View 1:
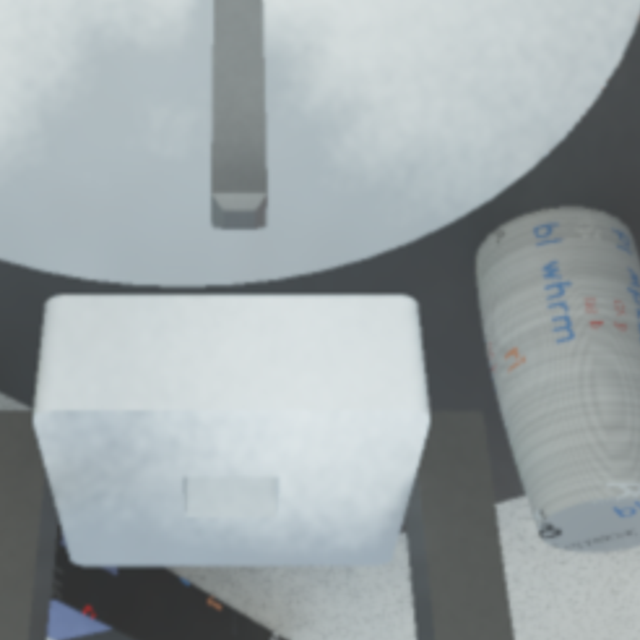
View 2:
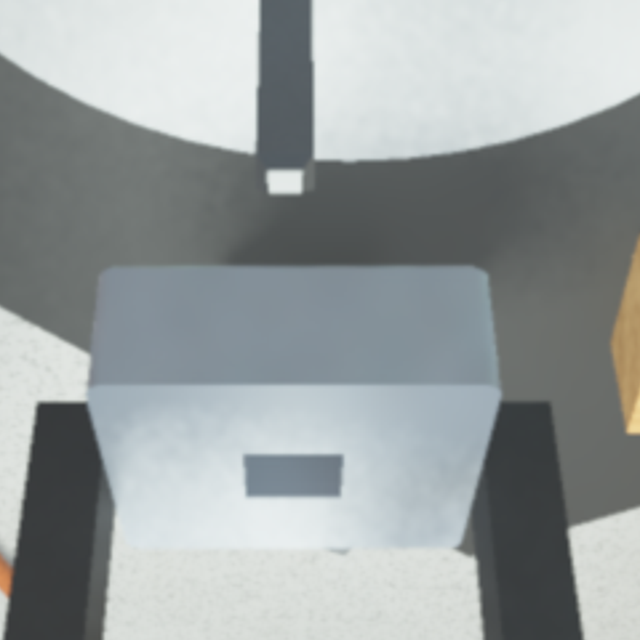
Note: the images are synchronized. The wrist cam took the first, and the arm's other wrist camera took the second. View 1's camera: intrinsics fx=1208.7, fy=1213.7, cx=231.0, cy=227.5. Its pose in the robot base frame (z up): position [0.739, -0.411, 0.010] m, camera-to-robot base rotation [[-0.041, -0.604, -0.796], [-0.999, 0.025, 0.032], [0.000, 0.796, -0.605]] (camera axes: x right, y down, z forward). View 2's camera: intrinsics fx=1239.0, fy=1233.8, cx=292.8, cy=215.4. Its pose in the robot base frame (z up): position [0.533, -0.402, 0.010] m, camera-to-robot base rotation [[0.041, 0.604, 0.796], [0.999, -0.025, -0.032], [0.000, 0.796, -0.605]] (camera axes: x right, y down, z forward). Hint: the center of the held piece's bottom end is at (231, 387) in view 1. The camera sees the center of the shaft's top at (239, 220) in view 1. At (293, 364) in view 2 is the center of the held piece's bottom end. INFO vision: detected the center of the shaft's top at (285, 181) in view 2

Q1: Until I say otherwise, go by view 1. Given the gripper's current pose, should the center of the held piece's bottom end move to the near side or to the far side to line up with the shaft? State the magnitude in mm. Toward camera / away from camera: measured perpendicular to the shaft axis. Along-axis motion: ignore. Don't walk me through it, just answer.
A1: Far side, 0.9 mm
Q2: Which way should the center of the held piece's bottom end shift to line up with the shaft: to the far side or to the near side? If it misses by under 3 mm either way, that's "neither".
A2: neither
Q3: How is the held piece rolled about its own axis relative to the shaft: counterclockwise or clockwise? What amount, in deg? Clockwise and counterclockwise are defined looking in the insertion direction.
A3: 0°
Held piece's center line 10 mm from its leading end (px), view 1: (231, 482)
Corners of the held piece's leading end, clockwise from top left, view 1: (43, 293), (419, 293), (382, 463), (81, 463)
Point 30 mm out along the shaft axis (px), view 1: (240, 472)
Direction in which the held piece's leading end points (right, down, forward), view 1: [0.00, -0.80, 0.60]
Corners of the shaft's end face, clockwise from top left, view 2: (268, 171), (302, 171), (301, 191), (268, 191)
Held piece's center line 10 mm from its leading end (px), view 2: (293, 461)
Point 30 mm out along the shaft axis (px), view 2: (283, 441)
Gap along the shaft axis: 21.5 mm
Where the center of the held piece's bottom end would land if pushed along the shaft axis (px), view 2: (293, 187)
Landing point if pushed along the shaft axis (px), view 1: (231, 215)
